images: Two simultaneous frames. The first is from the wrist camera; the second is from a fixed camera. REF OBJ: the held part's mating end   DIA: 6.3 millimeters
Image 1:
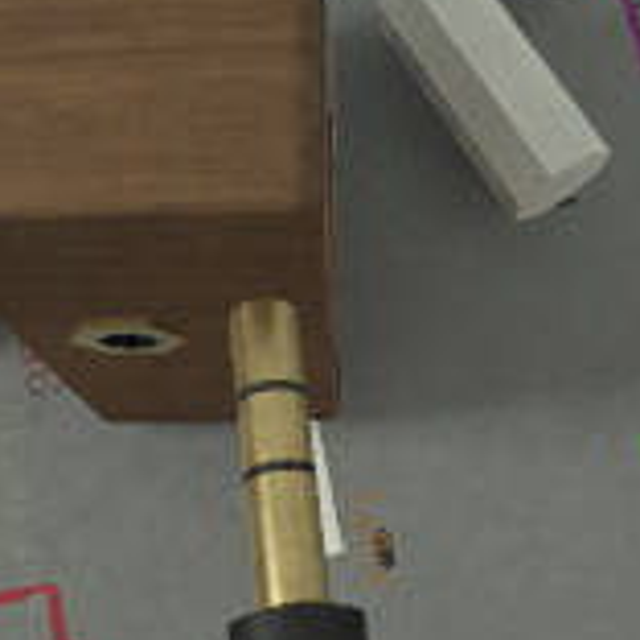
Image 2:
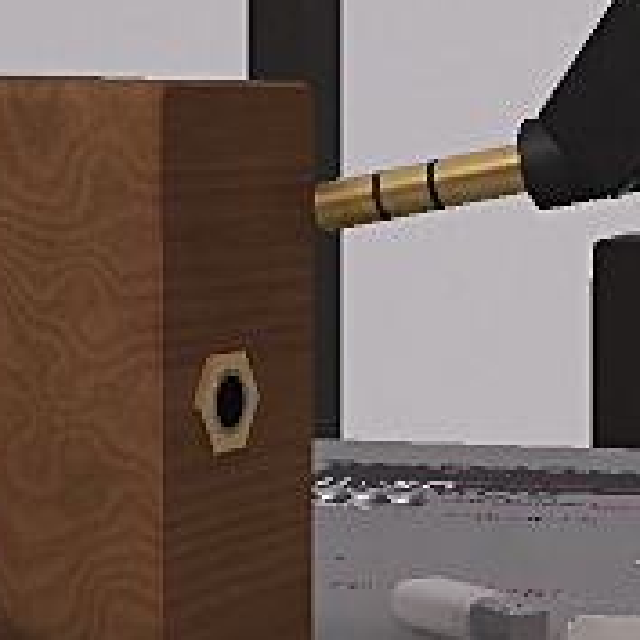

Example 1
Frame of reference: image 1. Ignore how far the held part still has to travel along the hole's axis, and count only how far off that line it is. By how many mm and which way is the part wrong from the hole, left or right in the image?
13.7 mm right
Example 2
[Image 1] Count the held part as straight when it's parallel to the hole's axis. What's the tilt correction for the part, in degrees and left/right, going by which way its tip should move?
4° right
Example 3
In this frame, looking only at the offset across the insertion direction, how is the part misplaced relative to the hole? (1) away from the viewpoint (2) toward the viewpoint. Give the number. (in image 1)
2
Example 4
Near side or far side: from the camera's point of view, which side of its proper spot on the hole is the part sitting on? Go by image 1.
Near side
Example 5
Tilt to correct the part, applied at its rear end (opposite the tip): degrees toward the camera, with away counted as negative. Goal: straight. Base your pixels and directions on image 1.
-13°
